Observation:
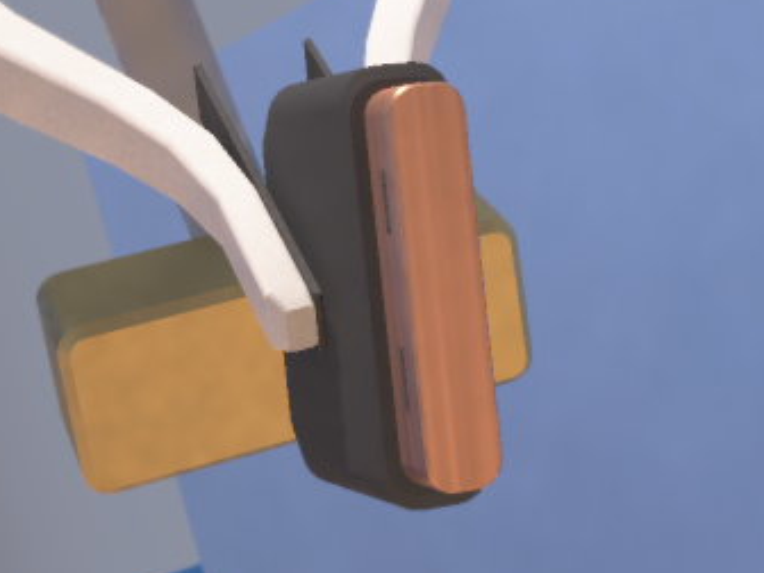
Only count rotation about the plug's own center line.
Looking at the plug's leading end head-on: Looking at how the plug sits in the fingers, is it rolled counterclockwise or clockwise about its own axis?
Clockwise
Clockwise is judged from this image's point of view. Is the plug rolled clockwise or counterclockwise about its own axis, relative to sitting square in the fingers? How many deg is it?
Clockwise, 8°
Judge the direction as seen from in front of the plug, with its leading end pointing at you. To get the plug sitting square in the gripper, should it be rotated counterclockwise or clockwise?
Counterclockwise
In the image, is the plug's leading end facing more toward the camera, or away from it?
Toward
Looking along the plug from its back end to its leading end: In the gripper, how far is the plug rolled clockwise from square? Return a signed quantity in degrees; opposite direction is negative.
-8
